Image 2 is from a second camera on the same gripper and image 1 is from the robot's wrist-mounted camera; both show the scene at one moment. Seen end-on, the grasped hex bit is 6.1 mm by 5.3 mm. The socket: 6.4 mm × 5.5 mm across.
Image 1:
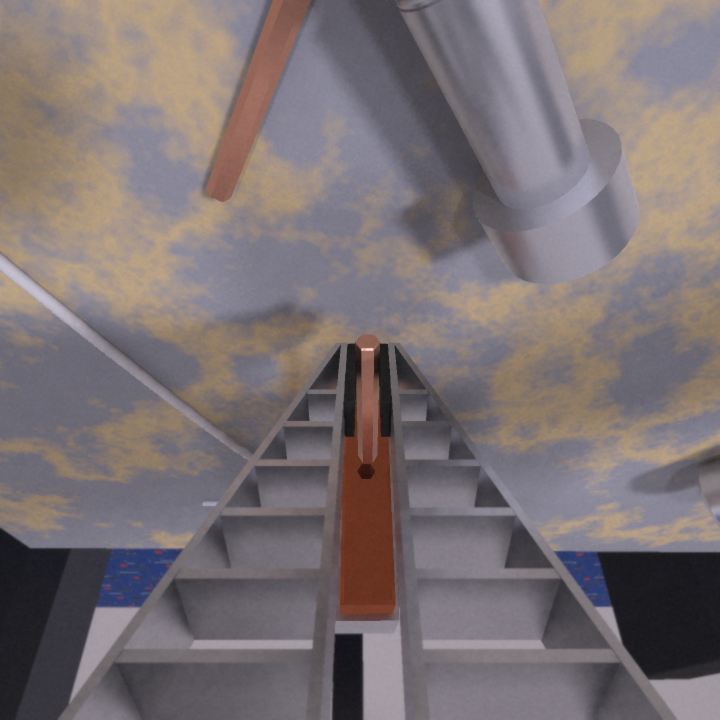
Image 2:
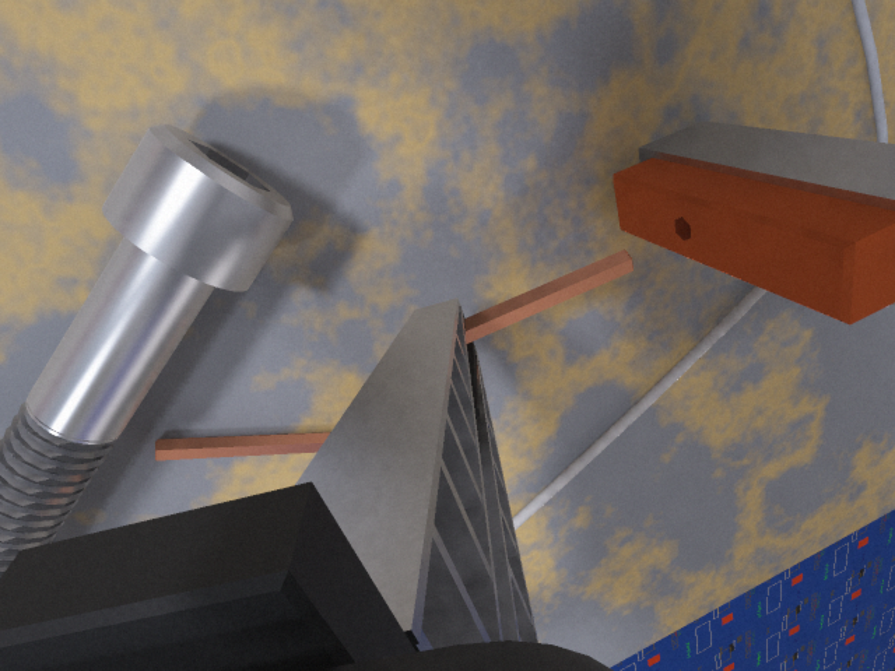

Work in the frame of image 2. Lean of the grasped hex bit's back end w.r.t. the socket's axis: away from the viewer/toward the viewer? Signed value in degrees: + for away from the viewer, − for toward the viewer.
4.5

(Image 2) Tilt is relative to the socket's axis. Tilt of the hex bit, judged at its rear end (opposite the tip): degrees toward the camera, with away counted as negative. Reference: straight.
-4.5°
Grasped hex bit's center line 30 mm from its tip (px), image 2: [508, 312]
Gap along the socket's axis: 17.3 mm

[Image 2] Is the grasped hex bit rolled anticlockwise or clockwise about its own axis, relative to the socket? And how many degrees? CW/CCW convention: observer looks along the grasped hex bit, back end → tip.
Clockwise, 0.8°
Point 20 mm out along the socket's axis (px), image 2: [610, 261]

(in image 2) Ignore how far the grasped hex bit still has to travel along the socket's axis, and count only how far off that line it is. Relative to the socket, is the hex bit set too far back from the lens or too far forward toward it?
Too far forward toward the lens, 2.4 mm.
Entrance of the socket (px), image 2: [682, 228]
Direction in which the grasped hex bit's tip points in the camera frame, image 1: [0.00, 0.66, 0.75]
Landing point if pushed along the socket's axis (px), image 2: [690, 232]
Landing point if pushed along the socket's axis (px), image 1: [366, 479]
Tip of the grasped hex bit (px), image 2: [627, 260]
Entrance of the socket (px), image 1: [366, 471]
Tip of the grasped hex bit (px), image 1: [367, 456]
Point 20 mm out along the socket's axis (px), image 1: [368, 444]
